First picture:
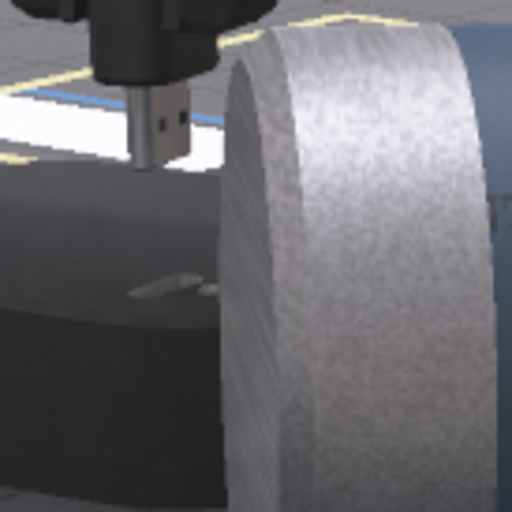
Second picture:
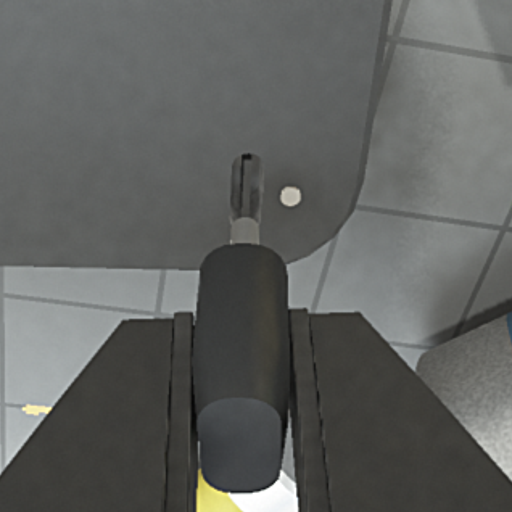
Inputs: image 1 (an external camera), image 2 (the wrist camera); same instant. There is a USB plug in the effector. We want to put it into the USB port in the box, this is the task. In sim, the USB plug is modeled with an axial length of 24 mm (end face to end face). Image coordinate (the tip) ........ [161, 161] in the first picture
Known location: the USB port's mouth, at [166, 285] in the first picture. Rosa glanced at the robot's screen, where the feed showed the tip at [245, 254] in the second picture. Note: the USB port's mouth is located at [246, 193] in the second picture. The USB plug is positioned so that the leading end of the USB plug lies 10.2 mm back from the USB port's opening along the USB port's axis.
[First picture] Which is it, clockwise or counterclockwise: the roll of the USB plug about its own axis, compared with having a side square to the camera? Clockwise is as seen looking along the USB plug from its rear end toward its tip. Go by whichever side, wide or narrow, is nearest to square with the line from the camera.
Clockwise
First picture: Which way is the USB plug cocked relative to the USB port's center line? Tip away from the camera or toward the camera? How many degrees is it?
1° toward
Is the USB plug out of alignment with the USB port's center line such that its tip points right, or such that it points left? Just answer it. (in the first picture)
Right
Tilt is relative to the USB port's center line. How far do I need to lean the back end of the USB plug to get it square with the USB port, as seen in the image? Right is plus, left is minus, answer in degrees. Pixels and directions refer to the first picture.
2°
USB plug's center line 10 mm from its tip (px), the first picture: [154, 36]
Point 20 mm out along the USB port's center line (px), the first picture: [162, 40]
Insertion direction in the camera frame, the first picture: [-0.02, 0.92, 0.39]
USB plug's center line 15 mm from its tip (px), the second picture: [242, 363]
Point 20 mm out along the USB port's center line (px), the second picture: [252, 322]
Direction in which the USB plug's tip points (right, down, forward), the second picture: [0.02, -0.71, 0.70]
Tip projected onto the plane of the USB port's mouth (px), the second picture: [243, 193]
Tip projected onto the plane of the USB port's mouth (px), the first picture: [163, 285]
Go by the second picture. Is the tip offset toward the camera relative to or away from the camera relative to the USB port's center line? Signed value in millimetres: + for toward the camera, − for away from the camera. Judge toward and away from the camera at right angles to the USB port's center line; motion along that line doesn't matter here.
0.0
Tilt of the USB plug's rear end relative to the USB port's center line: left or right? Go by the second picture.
Left
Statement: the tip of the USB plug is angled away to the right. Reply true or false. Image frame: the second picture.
true
